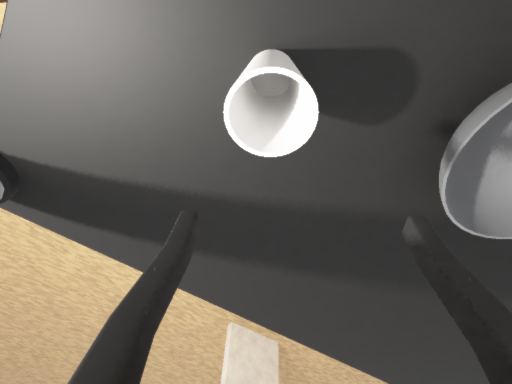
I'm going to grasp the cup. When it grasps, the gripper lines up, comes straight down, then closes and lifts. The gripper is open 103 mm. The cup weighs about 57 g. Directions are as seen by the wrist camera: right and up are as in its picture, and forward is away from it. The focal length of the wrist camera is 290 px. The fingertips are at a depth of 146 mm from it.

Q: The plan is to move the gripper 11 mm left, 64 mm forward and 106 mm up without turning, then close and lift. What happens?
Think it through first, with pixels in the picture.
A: Open fingertips: (201, 67) and (343, 67)
Their height above the table: 71 mm
Way in: clear.
The fingers overlap it by 25 mm from their tips.
They meet a corner or a slope.
That's too steep for friction to hold.
Answer: It slips out as the fingers close.
